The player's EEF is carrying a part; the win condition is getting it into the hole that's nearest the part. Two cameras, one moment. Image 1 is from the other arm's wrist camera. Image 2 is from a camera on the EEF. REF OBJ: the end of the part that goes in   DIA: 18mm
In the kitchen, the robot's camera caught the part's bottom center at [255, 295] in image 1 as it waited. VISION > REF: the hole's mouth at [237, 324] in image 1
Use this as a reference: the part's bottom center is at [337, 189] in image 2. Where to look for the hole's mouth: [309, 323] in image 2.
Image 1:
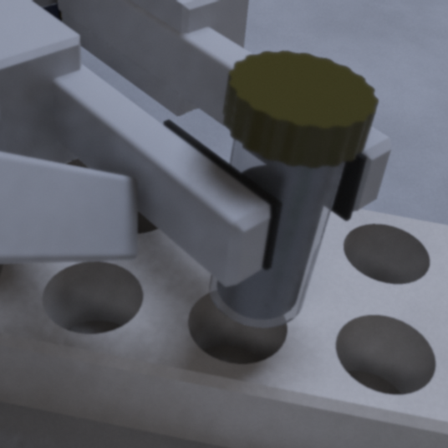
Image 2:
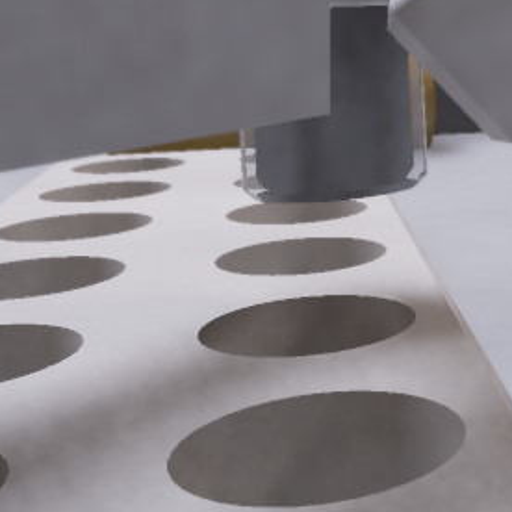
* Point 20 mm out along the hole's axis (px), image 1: [249, 252]
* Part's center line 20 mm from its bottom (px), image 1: [274, 213]
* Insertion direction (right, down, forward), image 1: [-0.10, 0.73, 0.68]
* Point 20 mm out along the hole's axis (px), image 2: [306, 116]
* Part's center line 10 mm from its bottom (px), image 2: [332, 89]
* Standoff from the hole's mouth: 12.3 mm
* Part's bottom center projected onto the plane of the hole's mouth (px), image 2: [339, 313]
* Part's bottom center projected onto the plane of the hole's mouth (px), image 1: [248, 337]

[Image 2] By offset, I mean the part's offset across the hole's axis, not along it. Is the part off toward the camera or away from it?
away

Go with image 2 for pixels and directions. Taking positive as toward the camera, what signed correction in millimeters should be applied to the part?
+2.7 mm

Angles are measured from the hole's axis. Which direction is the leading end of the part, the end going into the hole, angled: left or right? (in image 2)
right

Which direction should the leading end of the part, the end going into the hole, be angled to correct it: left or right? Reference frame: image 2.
left

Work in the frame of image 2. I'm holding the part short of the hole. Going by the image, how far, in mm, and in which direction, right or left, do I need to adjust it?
2.9 mm, left

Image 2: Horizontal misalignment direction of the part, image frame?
right
